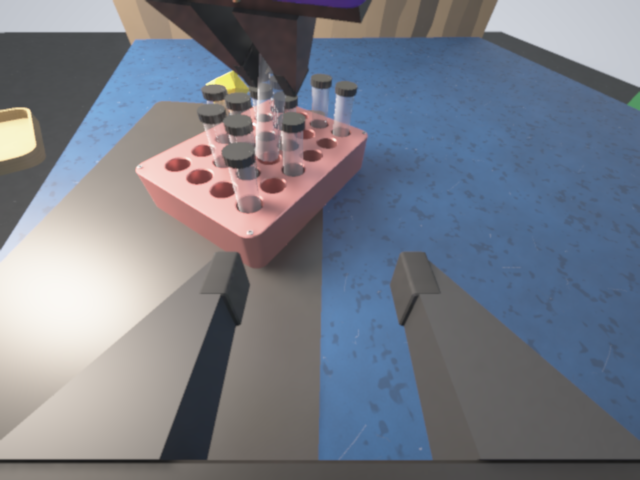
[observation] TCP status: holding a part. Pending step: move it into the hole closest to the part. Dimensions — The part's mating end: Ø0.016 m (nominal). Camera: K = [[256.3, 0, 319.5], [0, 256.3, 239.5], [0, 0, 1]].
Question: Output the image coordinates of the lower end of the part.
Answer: (266, 155)
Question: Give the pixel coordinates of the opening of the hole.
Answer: (273, 185)
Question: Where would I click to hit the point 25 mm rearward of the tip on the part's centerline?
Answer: (269, 122)
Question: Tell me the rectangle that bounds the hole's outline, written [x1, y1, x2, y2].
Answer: [260, 177, 285, 193]
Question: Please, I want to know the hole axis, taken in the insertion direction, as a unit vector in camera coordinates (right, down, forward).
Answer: [-0.05, 0.63, 0.77]
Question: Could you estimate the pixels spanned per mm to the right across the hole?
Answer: 1.3
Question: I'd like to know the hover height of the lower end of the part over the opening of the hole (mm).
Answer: 25
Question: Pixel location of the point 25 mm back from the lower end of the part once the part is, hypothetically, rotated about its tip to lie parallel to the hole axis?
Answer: (262, 121)
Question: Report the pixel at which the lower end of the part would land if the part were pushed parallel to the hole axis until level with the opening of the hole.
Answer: (270, 183)
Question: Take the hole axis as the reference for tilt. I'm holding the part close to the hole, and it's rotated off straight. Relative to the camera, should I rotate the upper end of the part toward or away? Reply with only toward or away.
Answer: away
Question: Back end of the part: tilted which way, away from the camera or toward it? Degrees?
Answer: Toward the camera, 3°
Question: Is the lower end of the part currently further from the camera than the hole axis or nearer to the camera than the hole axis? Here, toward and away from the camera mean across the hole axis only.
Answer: Further
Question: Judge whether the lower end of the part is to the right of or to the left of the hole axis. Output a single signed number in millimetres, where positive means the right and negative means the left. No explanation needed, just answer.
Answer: -2
